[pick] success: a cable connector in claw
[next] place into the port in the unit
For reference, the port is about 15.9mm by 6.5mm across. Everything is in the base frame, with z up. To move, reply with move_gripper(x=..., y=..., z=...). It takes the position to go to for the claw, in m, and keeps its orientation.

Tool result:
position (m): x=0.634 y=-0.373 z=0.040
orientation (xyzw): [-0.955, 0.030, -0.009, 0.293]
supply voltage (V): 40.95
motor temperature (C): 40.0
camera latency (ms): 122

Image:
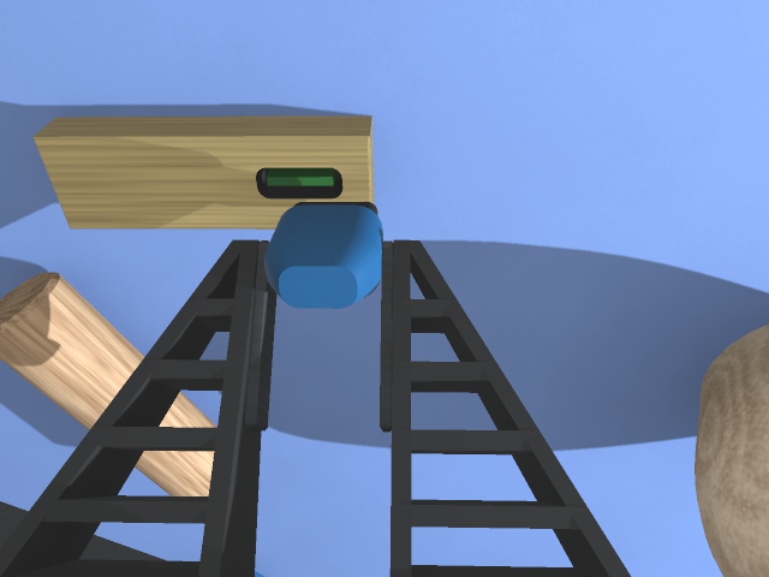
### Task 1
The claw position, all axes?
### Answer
x=0.634 y=-0.373 z=0.040
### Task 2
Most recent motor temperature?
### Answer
40.0 C
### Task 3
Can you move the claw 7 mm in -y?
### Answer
move_gripper(x=0.634, y=-0.380, z=0.040)
